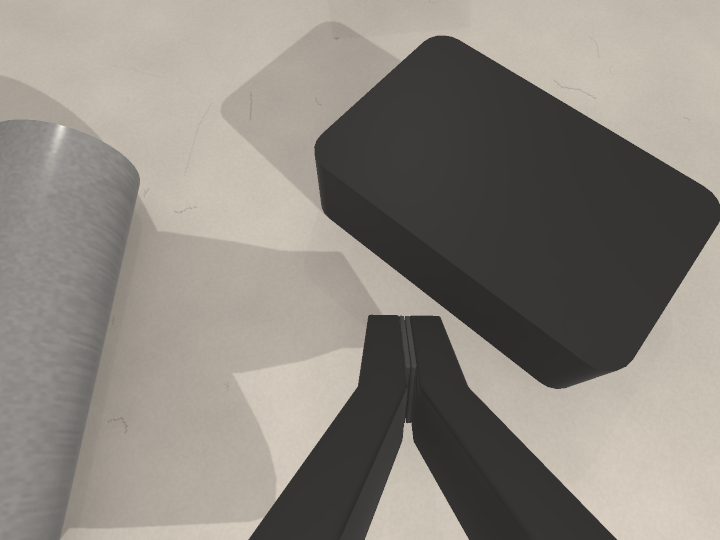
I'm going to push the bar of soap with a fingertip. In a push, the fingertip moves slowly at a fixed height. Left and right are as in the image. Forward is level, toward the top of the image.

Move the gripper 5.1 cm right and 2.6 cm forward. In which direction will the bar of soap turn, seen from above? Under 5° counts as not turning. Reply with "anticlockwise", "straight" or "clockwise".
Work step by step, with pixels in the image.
The push goes from [402, 343] to [607, 239].
In the image, it goes mostly right.
The center of mass is at [497, 203].
The push's line passes below the center of mass.
Pushing right, below the center of mass, turns it counterclockwise.
Answer: anticlockwise

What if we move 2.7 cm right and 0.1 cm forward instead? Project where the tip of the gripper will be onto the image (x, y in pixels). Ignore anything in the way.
[521, 339]

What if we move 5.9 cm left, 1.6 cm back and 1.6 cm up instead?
[73, 409]
